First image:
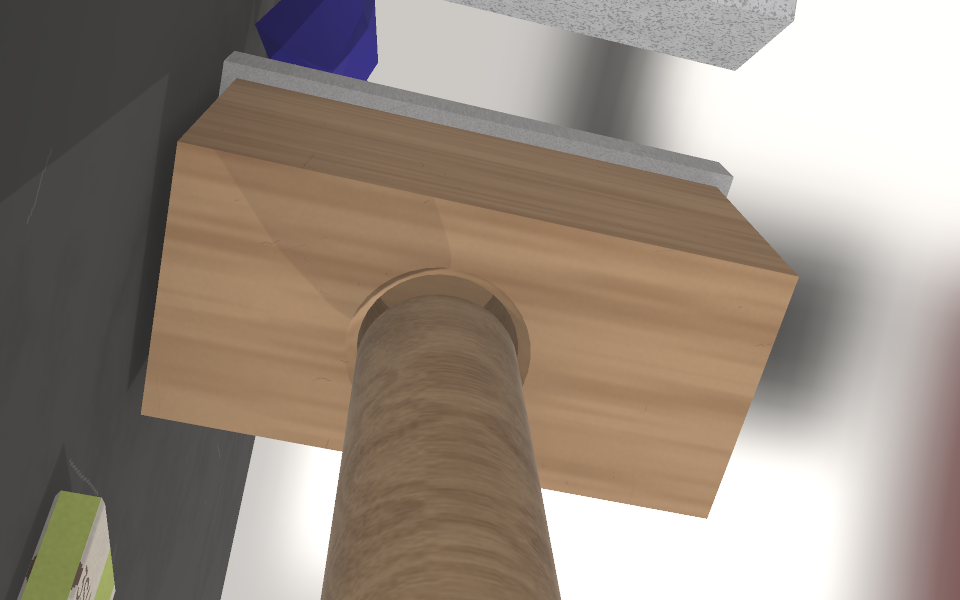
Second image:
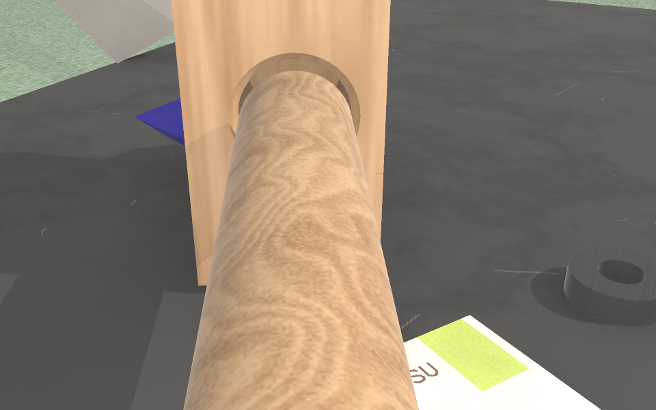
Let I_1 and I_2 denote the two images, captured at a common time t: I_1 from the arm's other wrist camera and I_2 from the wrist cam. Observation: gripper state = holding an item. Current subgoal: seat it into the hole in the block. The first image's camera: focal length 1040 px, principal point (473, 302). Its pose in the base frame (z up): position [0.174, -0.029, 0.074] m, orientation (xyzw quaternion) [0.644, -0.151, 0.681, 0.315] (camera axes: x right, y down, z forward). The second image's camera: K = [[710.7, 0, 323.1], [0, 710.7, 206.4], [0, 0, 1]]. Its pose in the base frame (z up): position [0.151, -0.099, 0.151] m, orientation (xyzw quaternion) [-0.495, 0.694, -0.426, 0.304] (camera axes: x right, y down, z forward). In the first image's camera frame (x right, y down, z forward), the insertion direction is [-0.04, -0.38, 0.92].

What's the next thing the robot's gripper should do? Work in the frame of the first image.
It's lined up and straight, so push it straight in.
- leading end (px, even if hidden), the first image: (436, 363)
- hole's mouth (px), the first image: (437, 354)
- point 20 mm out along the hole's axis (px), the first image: (438, 410)
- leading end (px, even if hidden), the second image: (295, 123)
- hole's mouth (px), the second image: (295, 117)
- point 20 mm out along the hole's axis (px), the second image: (295, 148)
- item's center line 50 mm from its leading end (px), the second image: (297, 222)
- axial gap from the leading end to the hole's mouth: 0.0035 m
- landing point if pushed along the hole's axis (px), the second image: (295, 118)
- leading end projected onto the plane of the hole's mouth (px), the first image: (436, 355)
